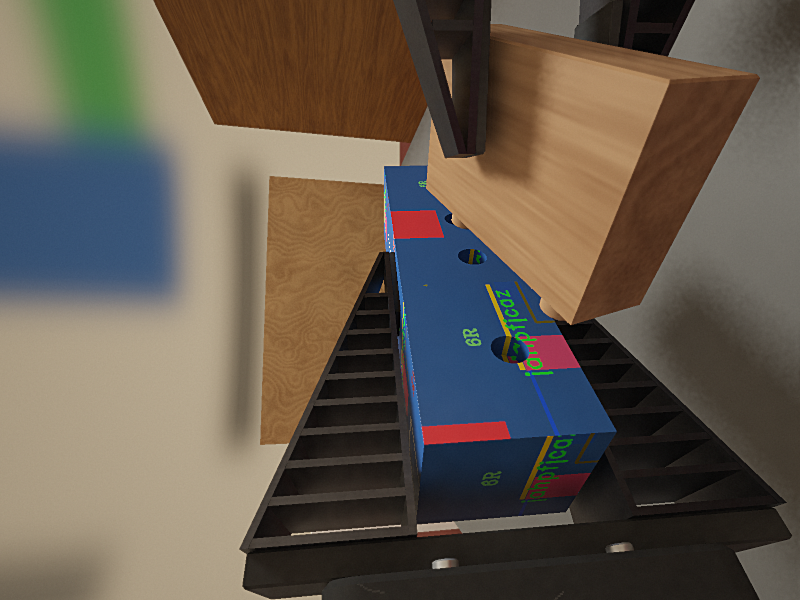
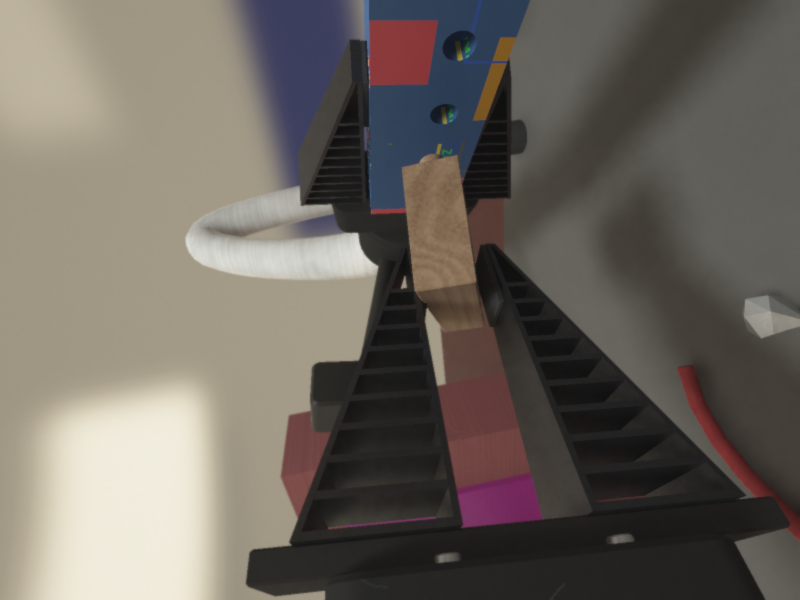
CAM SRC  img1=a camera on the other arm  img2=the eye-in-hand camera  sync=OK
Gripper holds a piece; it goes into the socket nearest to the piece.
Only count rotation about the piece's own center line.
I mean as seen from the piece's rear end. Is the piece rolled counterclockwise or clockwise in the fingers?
counterclockwise
